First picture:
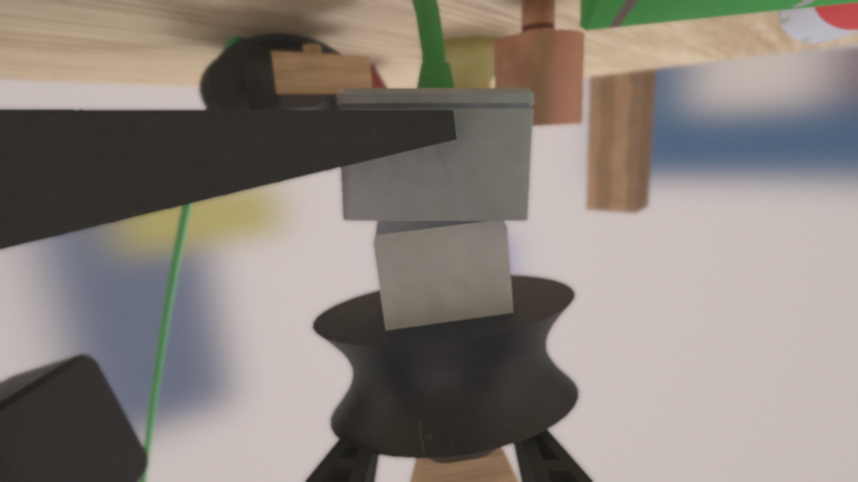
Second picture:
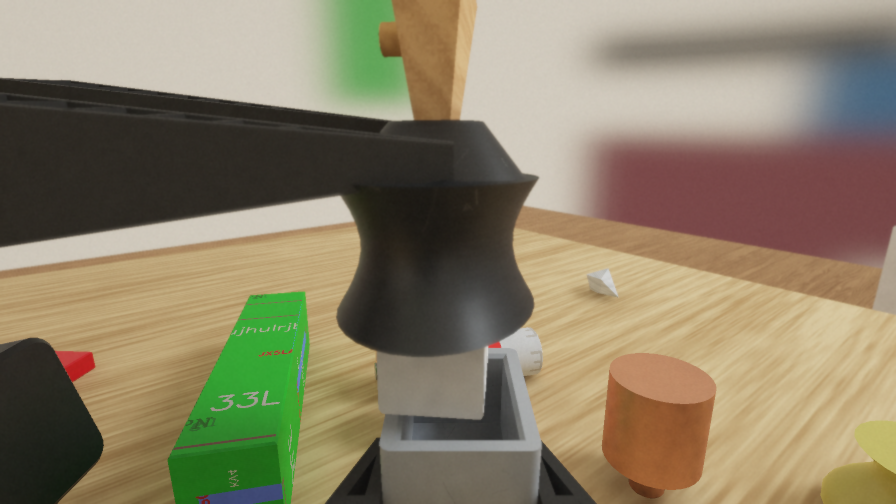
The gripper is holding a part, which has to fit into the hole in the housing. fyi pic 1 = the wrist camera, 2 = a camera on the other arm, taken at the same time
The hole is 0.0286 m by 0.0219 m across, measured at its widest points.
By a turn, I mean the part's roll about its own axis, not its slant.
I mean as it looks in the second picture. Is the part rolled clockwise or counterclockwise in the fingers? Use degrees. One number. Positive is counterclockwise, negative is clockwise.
-6
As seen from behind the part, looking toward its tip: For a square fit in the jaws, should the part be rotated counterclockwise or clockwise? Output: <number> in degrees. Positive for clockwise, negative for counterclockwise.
-6
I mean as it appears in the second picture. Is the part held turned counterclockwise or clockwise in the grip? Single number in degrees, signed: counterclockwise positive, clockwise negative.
-6
